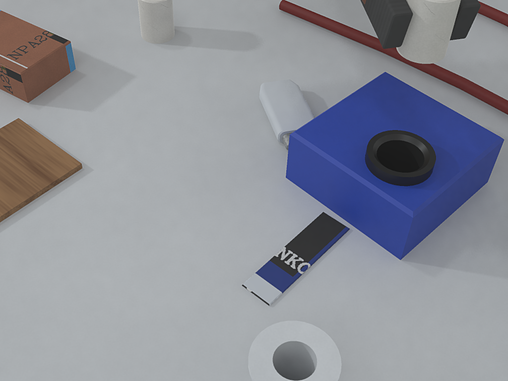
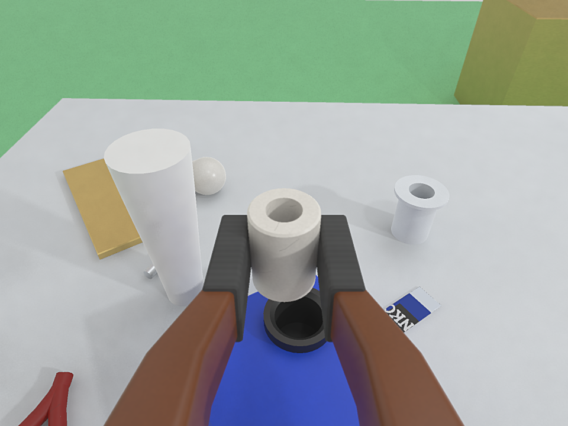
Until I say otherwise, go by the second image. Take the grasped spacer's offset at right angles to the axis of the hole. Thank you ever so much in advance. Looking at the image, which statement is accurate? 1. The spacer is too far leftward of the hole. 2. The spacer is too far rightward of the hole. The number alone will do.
1

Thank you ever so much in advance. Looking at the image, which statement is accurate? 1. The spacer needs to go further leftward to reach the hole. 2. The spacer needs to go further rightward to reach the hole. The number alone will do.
2

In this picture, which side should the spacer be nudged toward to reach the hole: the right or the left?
It should be nudged toward the right.

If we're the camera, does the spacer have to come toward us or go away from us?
away from us

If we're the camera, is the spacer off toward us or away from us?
toward us

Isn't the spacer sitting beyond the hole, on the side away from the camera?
No
